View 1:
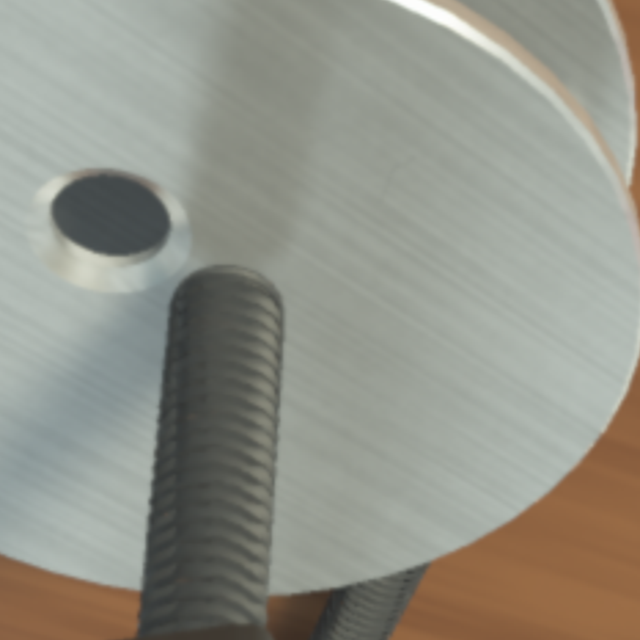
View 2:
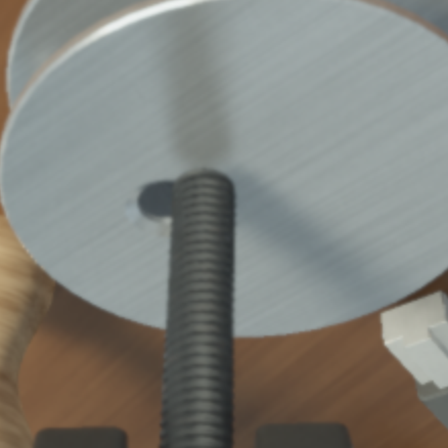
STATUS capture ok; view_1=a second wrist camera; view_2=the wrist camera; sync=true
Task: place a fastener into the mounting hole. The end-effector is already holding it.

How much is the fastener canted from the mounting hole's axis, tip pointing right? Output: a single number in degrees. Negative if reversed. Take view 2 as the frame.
3
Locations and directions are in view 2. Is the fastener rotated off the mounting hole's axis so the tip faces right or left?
right
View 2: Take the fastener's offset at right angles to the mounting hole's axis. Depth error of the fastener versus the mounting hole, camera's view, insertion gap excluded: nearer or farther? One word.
nearer
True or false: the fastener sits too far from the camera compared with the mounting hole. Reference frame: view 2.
False
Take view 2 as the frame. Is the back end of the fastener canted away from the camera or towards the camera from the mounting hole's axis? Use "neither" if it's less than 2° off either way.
neither
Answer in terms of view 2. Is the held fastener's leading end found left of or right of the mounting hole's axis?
right
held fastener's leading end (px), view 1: [227, 305]
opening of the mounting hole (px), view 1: [108, 232]
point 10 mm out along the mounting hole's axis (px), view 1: [93, 343]
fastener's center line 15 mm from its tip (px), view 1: [214, 471]
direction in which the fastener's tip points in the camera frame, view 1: [0.06, -0.82, 0.57]
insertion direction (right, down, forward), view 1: [0.07, -0.85, 0.52]
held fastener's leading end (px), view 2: [204, 188]
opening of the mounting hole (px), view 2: [169, 208]
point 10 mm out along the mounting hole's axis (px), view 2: [169, 269]
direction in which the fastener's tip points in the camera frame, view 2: [0.05, -0.75, 0.66]
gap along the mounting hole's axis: 3.4 mm
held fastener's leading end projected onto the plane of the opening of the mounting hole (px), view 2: [203, 167]
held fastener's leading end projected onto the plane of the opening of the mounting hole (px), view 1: [230, 268]
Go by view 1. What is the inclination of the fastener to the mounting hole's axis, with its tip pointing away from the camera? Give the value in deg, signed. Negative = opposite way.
3
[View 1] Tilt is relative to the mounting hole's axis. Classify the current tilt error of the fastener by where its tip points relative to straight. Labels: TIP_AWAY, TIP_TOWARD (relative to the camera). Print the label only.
TIP_AWAY
